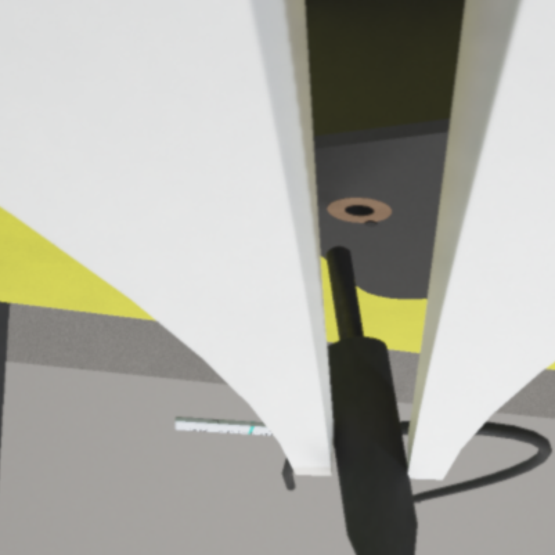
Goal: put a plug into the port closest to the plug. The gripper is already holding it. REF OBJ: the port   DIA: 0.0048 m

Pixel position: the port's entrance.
(359, 210)

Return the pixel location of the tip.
(337, 250)

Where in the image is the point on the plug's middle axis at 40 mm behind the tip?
(375, 487)

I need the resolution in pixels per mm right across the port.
6.4

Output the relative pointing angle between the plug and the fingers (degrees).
84°

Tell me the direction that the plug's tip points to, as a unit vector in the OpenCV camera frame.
[-0.16, -0.94, 0.31]

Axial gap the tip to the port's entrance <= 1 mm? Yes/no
No

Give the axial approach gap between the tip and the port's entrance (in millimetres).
6.6 mm

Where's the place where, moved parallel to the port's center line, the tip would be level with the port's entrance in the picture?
(339, 210)

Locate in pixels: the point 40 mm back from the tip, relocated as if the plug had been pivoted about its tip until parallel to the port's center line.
(328, 503)

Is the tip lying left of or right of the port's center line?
Left

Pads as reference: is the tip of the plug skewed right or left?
Left

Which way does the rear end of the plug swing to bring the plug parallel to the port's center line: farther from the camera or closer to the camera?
Farther

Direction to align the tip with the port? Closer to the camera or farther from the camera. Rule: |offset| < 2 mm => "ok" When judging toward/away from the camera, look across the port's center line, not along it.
ok

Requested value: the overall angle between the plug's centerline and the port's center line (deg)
17°

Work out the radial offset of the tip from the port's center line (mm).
3.3 mm
